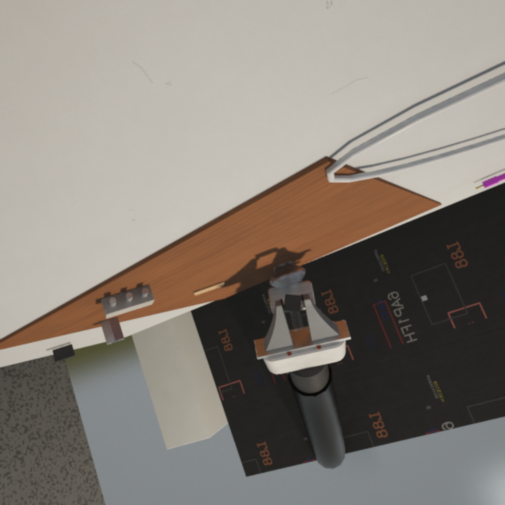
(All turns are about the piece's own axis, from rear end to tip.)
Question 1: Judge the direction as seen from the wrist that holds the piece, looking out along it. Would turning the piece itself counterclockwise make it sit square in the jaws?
no
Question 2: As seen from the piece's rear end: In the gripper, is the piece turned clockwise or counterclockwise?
counterclockwise
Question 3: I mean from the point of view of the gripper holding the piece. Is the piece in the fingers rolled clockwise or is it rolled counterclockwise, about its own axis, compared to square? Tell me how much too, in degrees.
19° counterclockwise
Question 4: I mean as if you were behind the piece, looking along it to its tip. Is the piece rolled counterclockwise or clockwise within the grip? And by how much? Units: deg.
19° counterclockwise
